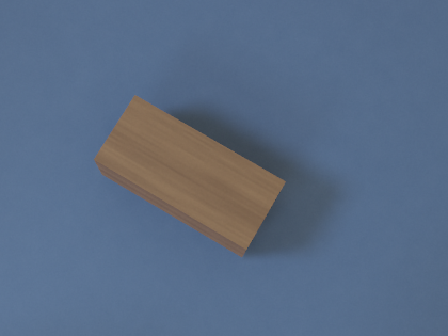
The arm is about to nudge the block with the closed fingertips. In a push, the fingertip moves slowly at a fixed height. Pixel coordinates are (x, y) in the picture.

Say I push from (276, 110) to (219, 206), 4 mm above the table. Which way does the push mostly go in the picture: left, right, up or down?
down

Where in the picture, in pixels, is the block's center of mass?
(189, 177)

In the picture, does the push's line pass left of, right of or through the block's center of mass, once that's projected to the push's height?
Right of it

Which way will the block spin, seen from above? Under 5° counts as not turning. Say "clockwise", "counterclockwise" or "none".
clockwise
